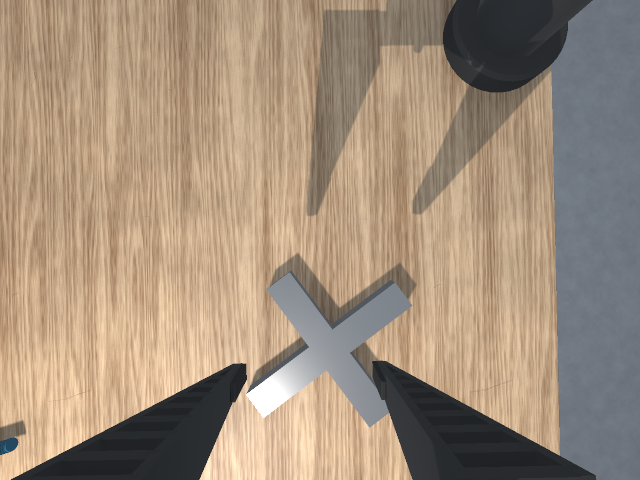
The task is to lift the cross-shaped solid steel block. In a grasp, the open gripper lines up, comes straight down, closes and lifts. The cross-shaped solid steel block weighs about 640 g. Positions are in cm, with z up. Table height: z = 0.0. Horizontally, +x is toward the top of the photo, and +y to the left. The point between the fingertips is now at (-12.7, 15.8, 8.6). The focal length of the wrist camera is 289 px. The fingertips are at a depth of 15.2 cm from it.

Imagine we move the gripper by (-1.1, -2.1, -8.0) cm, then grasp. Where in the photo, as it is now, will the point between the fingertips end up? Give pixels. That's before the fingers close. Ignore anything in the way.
(339, 340)

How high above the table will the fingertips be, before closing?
0.6 cm

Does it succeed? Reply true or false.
true
